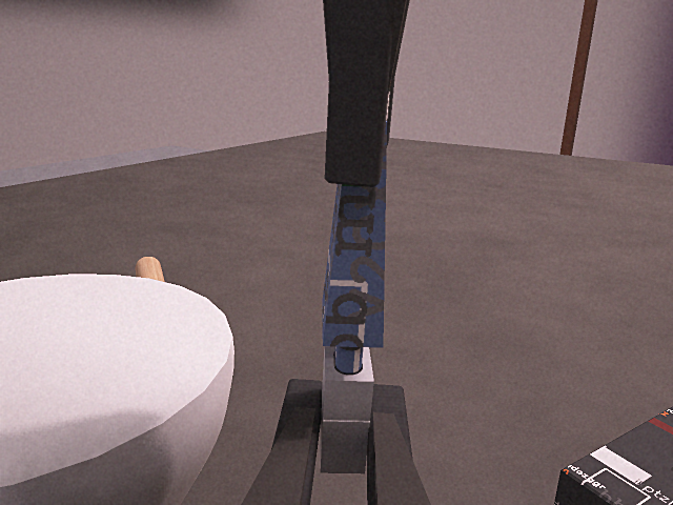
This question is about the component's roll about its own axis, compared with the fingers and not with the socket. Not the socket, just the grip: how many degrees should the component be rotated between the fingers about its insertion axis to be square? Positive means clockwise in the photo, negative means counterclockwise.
10°

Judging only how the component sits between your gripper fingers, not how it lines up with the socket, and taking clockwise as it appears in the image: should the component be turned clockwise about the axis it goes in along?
Yes

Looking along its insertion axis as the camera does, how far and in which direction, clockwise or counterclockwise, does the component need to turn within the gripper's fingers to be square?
It needs to turn 10° clockwise in the fingers.
